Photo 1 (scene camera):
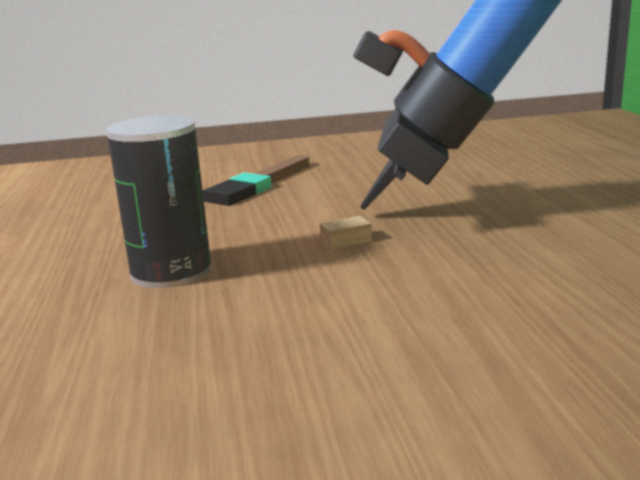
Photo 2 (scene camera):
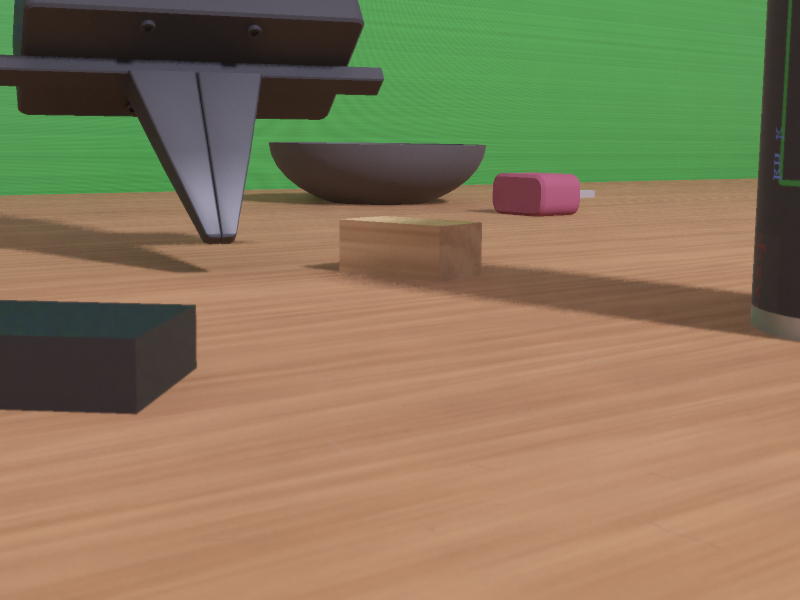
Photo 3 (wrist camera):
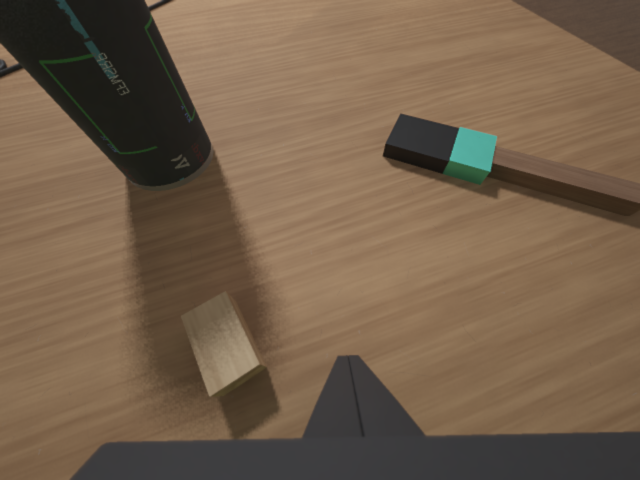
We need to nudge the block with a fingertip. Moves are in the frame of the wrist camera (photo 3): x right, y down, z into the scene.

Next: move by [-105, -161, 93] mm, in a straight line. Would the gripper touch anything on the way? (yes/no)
yes

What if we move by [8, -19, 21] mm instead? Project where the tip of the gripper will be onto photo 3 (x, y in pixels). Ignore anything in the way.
[358, 306]
